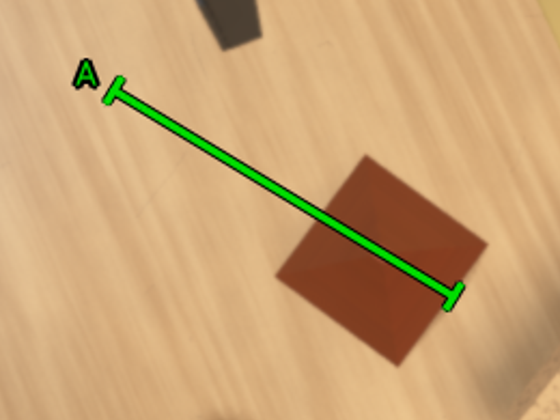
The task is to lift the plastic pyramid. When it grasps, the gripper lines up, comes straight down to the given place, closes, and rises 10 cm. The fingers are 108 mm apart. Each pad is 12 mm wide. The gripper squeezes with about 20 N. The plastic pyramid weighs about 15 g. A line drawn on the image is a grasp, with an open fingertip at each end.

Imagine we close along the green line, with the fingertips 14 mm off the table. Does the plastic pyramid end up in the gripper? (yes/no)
no
